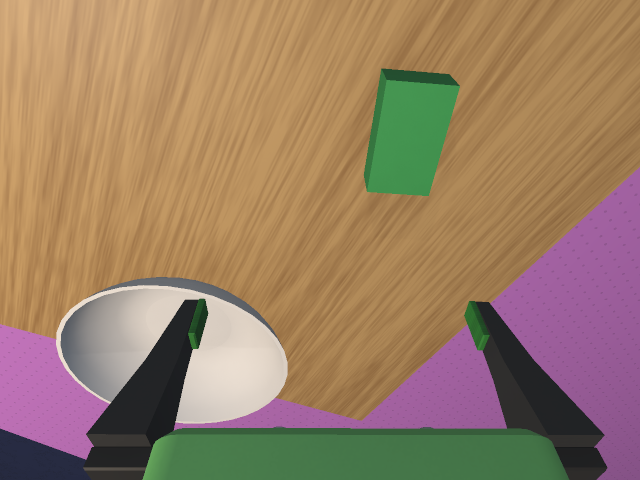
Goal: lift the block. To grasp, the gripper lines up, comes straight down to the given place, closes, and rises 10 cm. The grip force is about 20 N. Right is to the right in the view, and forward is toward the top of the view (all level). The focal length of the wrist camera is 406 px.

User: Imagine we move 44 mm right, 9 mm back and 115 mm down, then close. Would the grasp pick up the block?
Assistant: Yes.

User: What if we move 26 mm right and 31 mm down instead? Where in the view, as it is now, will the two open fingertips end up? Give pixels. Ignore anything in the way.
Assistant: (280, 253) and (503, 256)

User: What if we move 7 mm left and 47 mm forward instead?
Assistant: (159, 201) and (477, 205)
